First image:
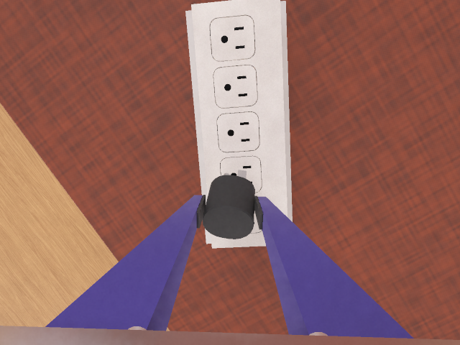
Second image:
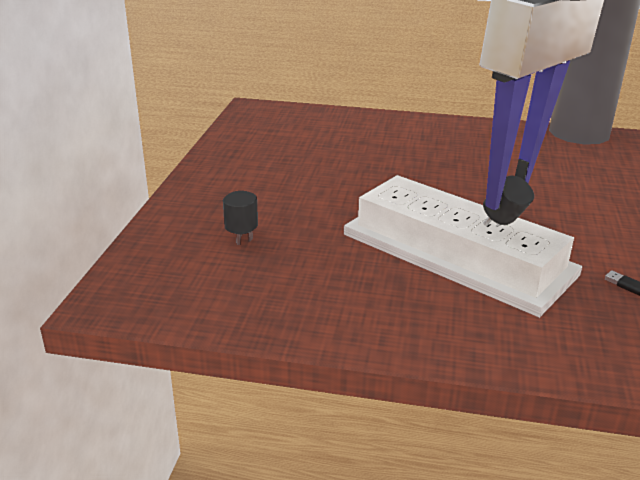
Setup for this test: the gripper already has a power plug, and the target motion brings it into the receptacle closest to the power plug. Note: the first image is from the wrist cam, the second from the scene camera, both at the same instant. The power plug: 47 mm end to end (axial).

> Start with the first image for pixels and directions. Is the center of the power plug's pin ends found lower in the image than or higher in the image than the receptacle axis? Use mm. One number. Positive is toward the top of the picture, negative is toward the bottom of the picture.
1
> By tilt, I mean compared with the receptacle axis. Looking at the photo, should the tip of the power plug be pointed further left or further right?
It should be pointed further left.
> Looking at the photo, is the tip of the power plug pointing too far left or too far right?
It's pointing too far right.
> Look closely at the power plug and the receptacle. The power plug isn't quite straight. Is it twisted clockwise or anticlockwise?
clockwise
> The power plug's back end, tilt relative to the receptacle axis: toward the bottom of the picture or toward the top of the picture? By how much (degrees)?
down, 29°
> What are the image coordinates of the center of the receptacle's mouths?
(241, 175)
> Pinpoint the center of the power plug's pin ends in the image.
(234, 176)
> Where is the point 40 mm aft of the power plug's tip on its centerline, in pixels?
(228, 215)
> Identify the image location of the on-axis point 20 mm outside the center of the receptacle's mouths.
(241, 180)
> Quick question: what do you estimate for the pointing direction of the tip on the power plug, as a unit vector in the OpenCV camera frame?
[0.11, -0.62, 0.78]
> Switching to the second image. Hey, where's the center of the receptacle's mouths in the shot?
(492, 230)
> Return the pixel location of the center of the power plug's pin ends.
(489, 222)
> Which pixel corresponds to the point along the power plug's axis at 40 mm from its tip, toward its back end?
(513, 194)
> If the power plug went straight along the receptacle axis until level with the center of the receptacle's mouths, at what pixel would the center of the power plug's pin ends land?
(488, 231)
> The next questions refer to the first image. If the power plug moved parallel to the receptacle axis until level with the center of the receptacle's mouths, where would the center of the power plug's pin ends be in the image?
(234, 174)
